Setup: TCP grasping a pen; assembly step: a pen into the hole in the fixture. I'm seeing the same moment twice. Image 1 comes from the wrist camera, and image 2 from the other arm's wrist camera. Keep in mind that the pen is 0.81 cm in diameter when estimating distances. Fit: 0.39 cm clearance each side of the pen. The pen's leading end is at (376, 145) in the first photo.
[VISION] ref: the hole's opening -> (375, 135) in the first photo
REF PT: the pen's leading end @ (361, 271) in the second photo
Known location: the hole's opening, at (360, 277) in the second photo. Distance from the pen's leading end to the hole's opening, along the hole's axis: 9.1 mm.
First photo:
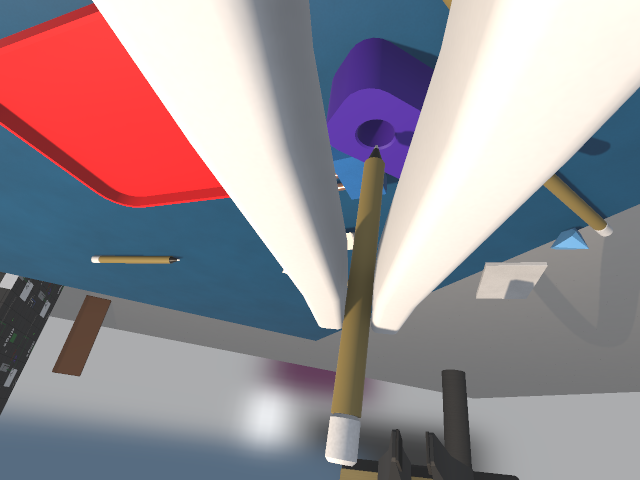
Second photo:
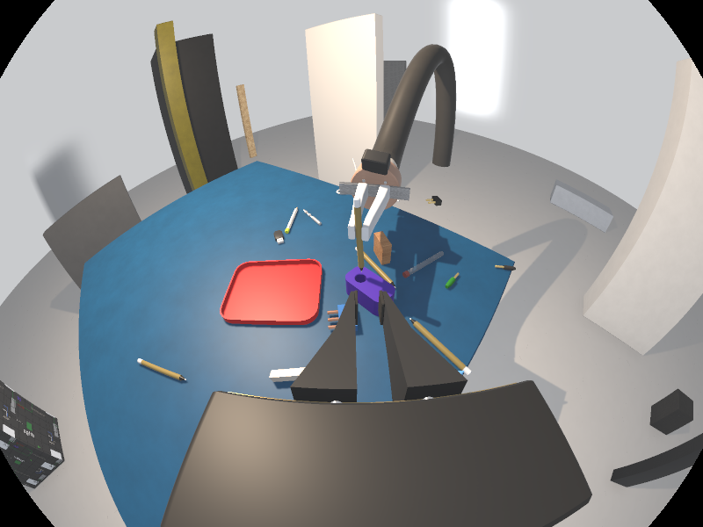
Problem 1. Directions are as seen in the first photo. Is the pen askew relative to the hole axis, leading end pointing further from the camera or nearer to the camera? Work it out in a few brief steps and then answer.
If it were straight, the pen would be seen about 46° from end-on
It's seen about 44° from end-on
Its rear end leans 46 - 44 = 2° nearer to the camera, so its leading end points further from the camera
So: further
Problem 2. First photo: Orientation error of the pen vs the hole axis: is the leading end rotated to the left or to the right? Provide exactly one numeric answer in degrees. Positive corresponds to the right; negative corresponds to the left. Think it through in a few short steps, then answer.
Leading end at (376, 145)
50 mm back along its center line: (364, 252)
If it were straight, that would be at (370, 255)
The difference has a component of 6.6 px to the left
At about 2.98 px/mm, that's 6.6 / 2.98 = 2.2 mm
Its rear end leans asin(2.2 / 50) = 3° that way, so its leading end points to the right
So: 3
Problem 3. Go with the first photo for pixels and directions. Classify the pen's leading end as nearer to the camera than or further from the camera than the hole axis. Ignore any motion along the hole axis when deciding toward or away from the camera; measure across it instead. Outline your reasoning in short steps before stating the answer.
The first photo: leading end at (376, 145), hole at (375, 135)
The second photo: leading end at (361, 271), hole at (360, 277)
Let g be the gap along the axis, d the offset away from the first photo's camera, and s the offset to the right in the first photo
s ≈ 0.6 mm
In the first photo it looks 4.0 mm out along the axis: 0.7 g + 0.71 d = 4.0
In the second photo it looks 8.6 mm out along the axis: 0.68 g - 0.72 d - 0.14 s = 8.6
Solving: g = 9.2 mm, d = -3.4 mm
So: nearer
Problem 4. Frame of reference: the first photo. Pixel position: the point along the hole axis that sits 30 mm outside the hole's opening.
(372, 191)
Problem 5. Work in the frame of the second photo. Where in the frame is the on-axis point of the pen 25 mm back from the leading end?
(360, 257)
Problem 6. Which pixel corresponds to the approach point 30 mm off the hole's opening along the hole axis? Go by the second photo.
(360, 262)
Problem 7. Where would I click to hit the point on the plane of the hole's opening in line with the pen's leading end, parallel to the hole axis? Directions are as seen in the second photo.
(361, 276)
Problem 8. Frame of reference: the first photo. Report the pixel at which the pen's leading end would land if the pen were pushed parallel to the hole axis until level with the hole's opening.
(377, 129)
